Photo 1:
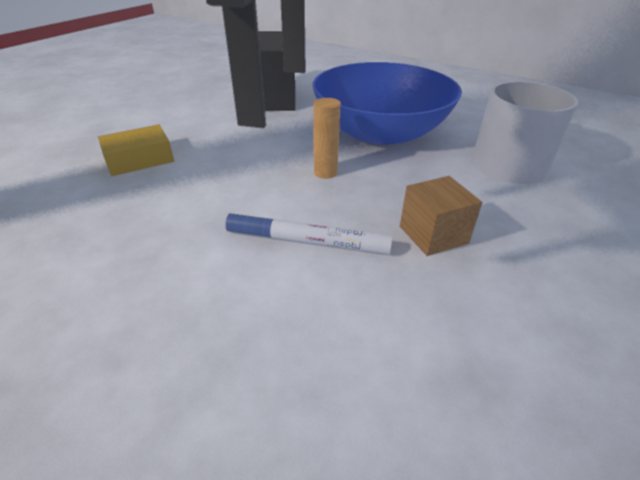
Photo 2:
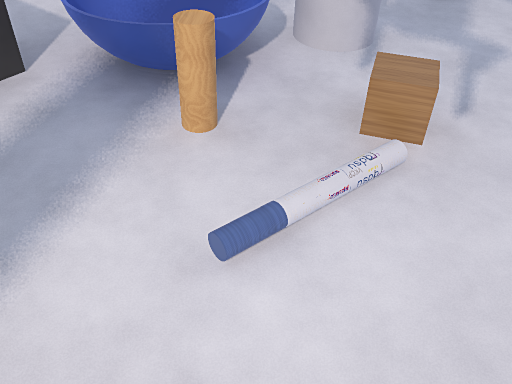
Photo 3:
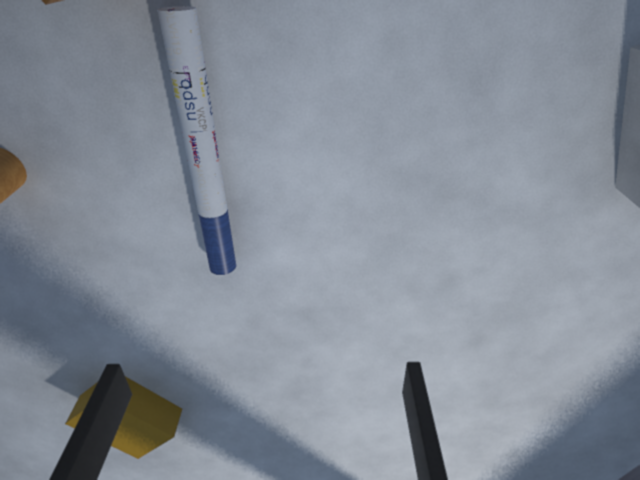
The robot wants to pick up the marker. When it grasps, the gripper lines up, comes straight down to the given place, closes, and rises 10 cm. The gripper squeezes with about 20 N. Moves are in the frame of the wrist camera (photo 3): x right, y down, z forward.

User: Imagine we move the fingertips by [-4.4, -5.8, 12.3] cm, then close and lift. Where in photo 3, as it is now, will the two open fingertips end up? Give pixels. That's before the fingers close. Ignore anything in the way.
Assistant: [145, 203] and [282, 202]

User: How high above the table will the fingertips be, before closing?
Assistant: 0.6 cm

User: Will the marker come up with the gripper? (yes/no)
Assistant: yes

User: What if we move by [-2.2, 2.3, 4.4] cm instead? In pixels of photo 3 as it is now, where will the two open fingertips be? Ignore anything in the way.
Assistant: [119, 404] and [322, 403]

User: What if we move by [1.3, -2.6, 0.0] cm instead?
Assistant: [172, 283] and [449, 281]

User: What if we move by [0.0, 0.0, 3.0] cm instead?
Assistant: [164, 351] and [387, 350]

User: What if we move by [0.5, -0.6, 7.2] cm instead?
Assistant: [211, 312] and [384, 311]

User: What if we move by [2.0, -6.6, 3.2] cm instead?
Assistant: [226, 160] and [444, 158]

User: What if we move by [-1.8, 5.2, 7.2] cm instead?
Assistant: [157, 444] and [330, 443]
